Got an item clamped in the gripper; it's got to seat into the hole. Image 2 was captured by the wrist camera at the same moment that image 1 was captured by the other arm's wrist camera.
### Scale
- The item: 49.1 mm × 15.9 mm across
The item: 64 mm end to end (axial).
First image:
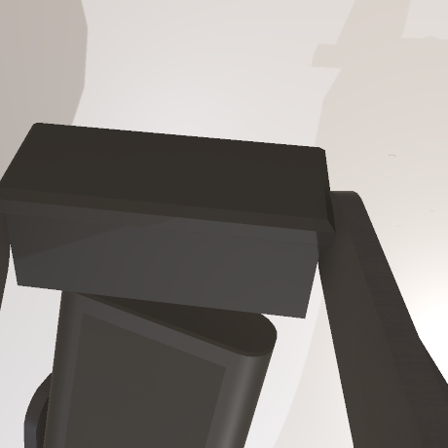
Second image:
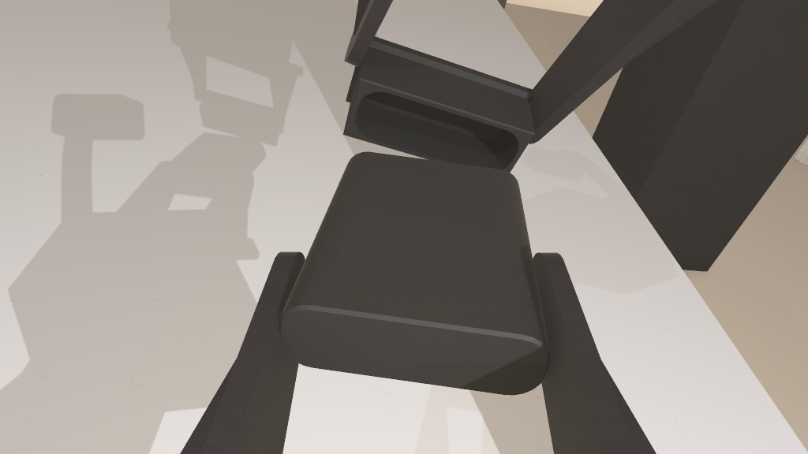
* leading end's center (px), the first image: [168, 300]
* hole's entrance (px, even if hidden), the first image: [165, 264]
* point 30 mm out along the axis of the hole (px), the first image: [163, 359]
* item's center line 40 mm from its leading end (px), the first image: [141, 432]
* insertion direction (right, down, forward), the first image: [0.02, -0.81, -0.58]
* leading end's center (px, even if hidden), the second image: [431, 184]
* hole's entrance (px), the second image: [438, 134]
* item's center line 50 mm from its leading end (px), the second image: [418, 302]
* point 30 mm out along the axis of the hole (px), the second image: [437, 205]
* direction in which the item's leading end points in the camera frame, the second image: [0.09, -0.54, 0.84]
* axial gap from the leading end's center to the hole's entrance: 17 mm
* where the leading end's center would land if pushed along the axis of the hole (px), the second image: [432, 148]
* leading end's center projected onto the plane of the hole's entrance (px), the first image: [170, 245]
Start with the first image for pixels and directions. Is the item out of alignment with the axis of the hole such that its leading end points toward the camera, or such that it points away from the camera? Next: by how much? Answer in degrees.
away, 12°
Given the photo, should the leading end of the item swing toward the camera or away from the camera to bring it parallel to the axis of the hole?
toward
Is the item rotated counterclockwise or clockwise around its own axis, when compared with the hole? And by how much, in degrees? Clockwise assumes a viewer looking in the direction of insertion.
counterclockwise, 13°
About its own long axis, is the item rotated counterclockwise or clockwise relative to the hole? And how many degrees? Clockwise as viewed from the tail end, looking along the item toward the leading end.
counterclockwise, 13°
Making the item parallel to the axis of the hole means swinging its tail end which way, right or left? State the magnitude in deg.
right, 8°
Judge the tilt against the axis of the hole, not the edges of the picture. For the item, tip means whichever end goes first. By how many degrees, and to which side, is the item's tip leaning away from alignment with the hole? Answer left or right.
8 degrees, right
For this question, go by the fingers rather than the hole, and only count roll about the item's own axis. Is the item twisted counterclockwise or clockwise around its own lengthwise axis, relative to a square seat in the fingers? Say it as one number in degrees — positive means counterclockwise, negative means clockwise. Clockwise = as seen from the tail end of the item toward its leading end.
-6
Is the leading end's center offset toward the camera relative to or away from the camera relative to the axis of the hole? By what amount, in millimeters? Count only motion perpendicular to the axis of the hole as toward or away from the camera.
away, 5 mm
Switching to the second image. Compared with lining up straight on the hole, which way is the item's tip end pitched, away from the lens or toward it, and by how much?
Away from the lens, 14°
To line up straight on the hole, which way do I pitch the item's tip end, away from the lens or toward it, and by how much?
Toward the lens, 14°
